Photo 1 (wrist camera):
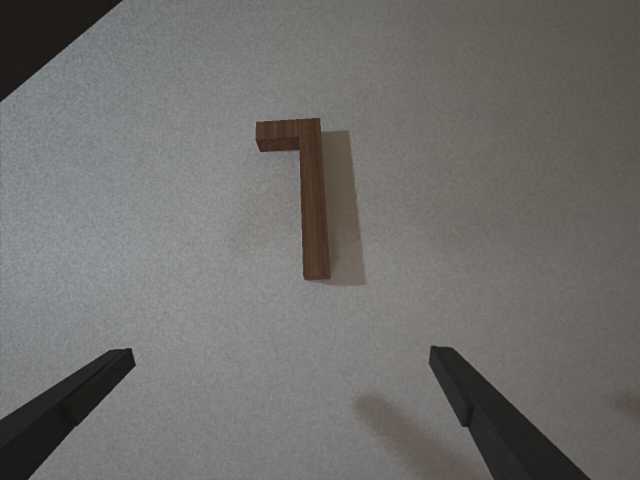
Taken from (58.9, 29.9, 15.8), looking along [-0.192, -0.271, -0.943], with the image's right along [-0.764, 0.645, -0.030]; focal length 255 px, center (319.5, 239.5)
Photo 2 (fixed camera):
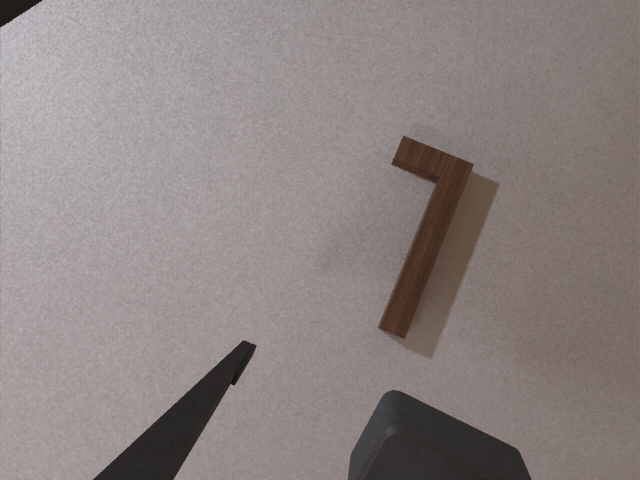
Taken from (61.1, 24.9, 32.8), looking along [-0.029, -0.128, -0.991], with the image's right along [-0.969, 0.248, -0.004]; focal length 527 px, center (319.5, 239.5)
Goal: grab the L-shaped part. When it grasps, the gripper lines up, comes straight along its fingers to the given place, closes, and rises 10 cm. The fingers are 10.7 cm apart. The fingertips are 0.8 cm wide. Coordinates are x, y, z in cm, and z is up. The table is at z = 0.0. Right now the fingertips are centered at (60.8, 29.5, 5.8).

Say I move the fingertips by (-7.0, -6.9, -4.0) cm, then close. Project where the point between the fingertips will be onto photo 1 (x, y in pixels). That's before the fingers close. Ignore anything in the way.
(313, 181)

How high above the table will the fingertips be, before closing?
1.8 cm

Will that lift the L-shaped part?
No.

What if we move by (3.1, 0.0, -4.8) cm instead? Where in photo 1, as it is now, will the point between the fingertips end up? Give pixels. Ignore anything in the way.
(248, 388)

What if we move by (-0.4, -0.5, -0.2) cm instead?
(280, 335)

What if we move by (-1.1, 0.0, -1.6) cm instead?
(306, 333)

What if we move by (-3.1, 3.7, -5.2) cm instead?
(384, 362)

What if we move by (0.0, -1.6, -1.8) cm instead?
(265, 321)

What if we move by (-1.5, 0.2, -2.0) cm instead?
(316, 330)

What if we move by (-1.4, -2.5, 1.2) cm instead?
(261, 272)

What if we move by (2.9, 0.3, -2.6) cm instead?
(240, 402)
